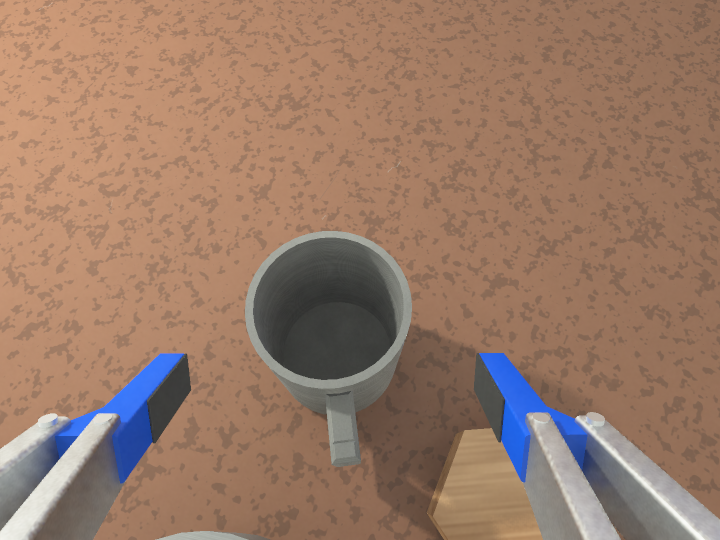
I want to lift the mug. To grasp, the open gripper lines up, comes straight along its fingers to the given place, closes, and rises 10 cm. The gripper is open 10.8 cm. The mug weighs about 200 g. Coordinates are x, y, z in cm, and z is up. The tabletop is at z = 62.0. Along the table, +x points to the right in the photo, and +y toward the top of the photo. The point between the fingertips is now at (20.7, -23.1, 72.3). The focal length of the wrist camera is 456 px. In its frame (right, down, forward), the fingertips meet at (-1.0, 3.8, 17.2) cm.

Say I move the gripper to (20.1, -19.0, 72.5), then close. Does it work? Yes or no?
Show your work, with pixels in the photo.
Open fingertips: (190, 271) and (451, 270)
Their height above the table: 10.5 cm
Way in: clear.
Between the pads: nothing. They close 1.2 cm short of it.
Answer: No

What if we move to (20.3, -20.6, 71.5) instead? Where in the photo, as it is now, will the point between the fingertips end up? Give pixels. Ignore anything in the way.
(327, 315)

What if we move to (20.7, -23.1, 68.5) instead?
(336, 388)

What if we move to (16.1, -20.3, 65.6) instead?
(255, 345)

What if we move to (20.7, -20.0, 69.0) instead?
(337, 320)
